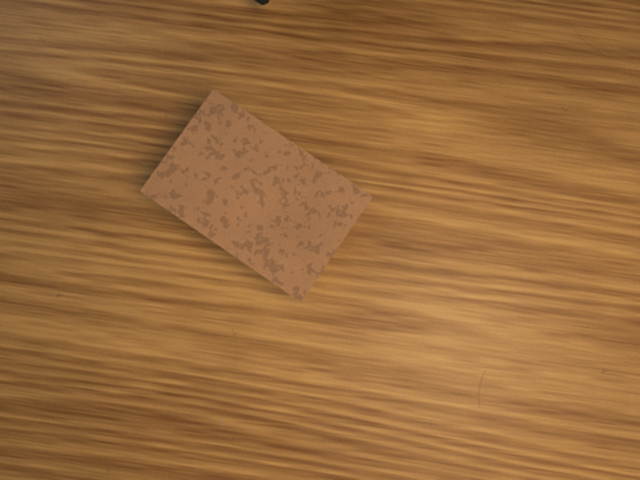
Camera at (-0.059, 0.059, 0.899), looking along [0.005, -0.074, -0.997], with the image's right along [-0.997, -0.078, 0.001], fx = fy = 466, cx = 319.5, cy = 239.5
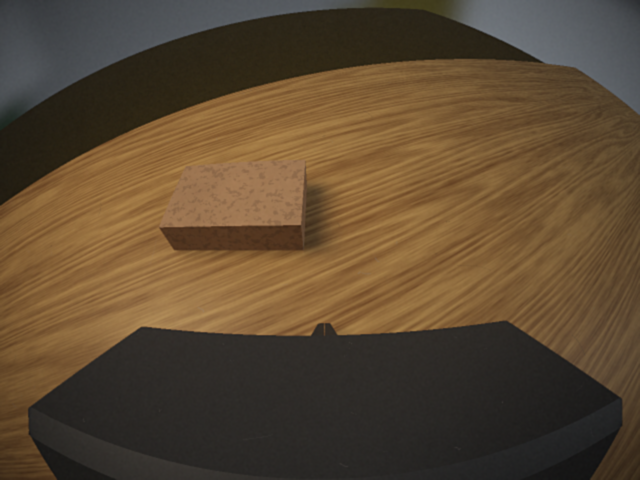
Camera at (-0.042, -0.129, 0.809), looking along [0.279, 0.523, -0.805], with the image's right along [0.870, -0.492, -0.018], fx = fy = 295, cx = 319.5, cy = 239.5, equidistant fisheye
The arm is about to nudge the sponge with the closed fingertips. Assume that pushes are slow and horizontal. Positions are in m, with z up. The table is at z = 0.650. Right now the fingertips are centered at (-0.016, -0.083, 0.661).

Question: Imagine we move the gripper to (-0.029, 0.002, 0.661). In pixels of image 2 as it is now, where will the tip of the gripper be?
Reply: (243, 227)

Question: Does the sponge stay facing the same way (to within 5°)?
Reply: Yes
